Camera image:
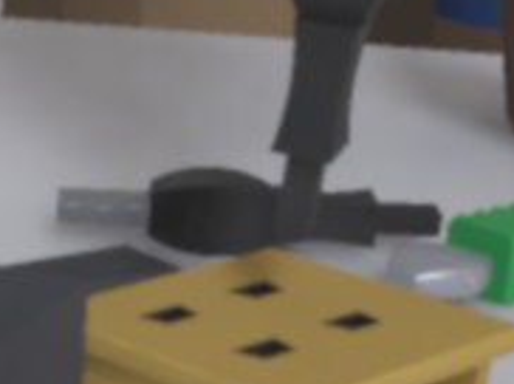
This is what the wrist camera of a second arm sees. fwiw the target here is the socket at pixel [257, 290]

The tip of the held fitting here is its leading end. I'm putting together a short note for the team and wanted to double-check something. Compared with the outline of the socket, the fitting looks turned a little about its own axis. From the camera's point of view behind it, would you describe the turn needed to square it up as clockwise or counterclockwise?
Clockwise

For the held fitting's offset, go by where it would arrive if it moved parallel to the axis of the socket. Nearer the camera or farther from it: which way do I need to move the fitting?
Farther from it.

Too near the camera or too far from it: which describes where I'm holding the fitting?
Too near the camera.

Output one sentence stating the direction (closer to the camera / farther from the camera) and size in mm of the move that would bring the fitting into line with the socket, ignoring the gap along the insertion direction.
Move it 9 mm farther from the camera.

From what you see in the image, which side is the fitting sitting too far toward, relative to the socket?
The right

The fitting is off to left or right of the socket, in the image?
Right

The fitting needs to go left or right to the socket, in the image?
Left

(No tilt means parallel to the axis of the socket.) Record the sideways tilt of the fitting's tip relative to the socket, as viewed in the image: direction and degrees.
Left, 5°
